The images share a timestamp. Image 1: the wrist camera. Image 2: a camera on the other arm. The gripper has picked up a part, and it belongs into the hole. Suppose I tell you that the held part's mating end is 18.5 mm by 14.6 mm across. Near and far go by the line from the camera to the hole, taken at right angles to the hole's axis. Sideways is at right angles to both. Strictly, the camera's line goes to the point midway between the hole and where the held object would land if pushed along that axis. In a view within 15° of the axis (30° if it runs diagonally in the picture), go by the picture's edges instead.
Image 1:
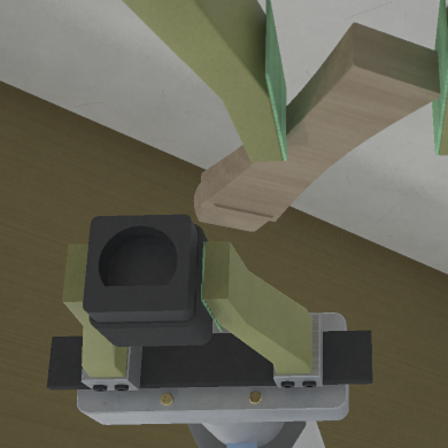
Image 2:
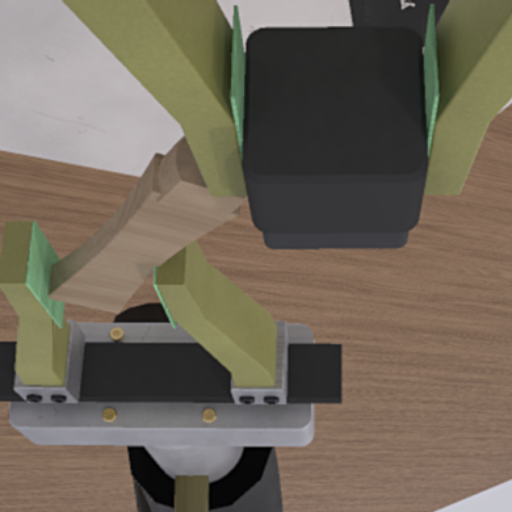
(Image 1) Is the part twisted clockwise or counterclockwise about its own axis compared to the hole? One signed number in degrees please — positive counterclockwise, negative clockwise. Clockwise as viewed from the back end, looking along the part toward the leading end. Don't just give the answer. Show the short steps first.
Across its leading end, its midline runs from (194, 202) to (257, 215)
Matched to the hole, that would run from (194, 201) to (257, 215)
So it's rolled about 1° counterclockwise
Answer: 1
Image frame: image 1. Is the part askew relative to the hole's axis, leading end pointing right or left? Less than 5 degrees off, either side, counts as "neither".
Left
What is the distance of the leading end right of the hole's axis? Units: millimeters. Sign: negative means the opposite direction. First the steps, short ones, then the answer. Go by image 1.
Leading end at (226, 208), hole at (137, 262)
Gap along the axis ≈ 11.4 mm
Pushed straight in, it lands at (233, 225)
Its miss has a component of 101.1 px right
Scale that way ≈ 3.77 px/mm
Offset = 101.1 / 3.77 = 26.8 mm
Answer: 26.8
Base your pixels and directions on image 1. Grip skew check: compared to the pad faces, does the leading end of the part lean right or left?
Left
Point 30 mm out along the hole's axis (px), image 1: (104, 217)
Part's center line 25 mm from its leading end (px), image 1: (269, 171)
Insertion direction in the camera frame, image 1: [0.02, 0.34, 0.94]
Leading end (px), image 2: (214, 168)
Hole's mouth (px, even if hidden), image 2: (335, 184)
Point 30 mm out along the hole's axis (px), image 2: (335, 248)
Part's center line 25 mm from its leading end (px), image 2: (165, 214)
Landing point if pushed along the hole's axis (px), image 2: (208, 140)
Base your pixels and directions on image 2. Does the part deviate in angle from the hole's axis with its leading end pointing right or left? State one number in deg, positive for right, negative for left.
33
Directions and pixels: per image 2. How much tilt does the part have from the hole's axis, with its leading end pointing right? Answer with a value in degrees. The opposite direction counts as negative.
33
